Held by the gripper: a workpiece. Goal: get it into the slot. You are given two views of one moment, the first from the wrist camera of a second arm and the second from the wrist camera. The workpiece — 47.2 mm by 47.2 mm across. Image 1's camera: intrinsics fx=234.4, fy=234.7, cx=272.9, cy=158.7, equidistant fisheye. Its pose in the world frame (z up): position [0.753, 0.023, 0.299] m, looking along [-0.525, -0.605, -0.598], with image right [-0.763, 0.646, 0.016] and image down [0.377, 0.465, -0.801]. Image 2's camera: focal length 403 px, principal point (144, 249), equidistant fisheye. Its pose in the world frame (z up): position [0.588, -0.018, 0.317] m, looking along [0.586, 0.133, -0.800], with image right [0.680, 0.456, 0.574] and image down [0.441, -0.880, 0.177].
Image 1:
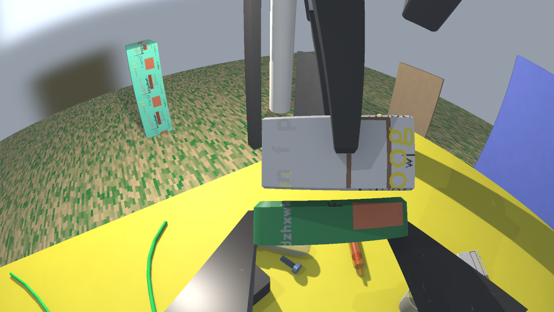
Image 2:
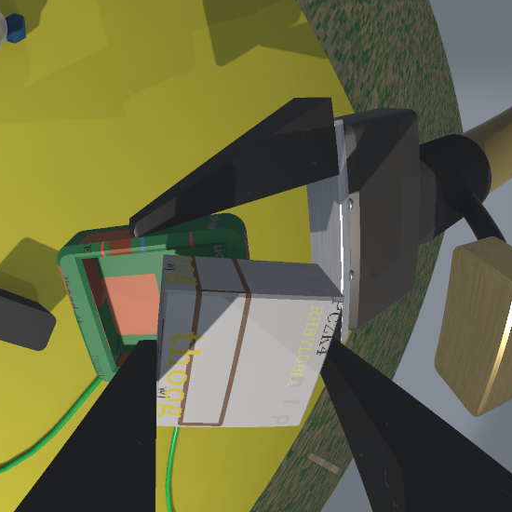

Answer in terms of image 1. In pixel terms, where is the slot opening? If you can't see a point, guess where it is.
(326, 203)
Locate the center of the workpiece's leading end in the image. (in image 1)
(337, 183)
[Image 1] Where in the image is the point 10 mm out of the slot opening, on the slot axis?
(326, 183)
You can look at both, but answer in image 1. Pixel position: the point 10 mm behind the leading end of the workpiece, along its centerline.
(338, 158)
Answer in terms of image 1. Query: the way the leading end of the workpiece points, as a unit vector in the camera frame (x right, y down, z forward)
[-0.01, 1.00, -0.02]
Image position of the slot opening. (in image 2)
(161, 316)
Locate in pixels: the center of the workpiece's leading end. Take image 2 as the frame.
(231, 326)
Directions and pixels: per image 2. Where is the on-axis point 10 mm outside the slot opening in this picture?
(155, 334)
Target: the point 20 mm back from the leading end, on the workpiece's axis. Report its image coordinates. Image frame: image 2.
(242, 365)
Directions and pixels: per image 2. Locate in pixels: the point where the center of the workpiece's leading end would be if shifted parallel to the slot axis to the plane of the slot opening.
(232, 314)
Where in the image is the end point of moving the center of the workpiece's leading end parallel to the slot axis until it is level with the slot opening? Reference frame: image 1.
(338, 200)
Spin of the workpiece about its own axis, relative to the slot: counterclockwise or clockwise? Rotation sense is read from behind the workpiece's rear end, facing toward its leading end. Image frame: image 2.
clockwise
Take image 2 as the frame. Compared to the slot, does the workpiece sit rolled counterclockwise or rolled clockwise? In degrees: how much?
clockwise, 15.6°
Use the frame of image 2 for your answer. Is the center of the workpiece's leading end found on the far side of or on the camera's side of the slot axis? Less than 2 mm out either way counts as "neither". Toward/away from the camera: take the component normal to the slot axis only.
camera's side
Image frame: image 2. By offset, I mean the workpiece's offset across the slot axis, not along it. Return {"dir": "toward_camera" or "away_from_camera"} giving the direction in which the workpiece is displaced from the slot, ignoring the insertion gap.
{"dir": "toward_camera"}
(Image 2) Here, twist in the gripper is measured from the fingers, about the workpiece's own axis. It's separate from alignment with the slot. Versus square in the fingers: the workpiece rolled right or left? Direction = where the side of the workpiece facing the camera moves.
right
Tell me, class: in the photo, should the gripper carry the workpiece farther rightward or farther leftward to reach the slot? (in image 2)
It should carry it farther leftward.
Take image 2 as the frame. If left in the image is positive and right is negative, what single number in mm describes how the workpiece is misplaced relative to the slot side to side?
-23.3 mm
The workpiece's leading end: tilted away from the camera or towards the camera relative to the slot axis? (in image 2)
away
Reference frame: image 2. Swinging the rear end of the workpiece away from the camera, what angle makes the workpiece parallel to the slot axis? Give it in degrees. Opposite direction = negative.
4.9
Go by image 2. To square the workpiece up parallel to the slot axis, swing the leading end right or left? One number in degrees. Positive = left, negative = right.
-11.9
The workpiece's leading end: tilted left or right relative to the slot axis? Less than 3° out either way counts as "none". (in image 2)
left
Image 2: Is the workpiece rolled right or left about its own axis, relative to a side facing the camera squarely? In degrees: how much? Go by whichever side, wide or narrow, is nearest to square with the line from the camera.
right, 22.6°
